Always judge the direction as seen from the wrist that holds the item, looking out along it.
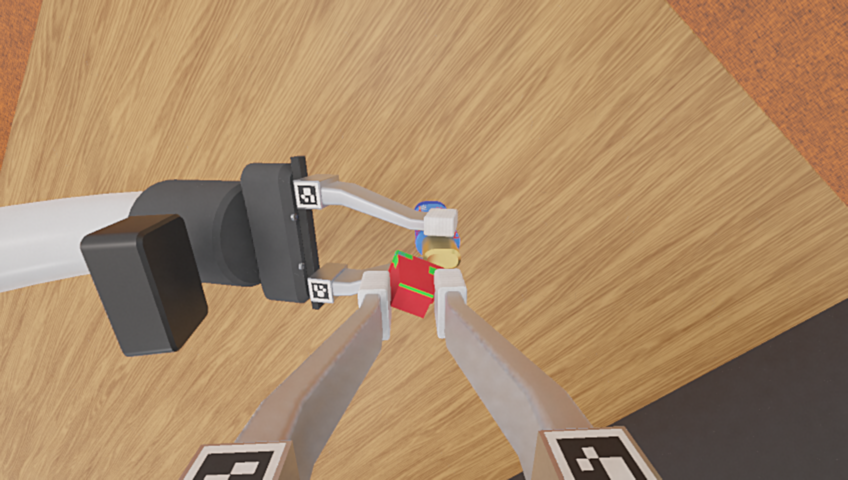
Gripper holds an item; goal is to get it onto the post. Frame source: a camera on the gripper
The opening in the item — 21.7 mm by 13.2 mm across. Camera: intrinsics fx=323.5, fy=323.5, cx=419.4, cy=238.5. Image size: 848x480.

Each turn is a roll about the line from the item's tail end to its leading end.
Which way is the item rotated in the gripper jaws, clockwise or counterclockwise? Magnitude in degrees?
clockwise, 22 degrees
